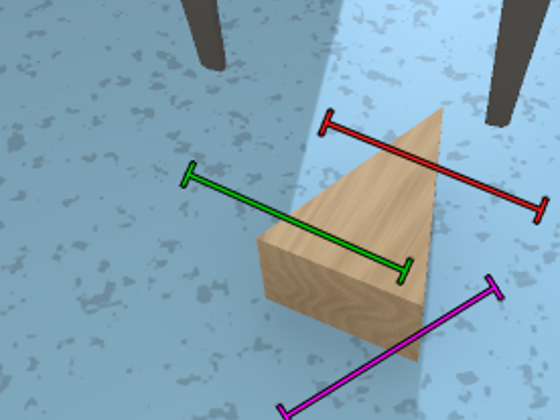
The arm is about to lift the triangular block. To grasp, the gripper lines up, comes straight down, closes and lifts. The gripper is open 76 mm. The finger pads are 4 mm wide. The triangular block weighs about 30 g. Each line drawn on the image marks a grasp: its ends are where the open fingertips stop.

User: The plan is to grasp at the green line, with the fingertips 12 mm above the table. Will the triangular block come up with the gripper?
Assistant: No
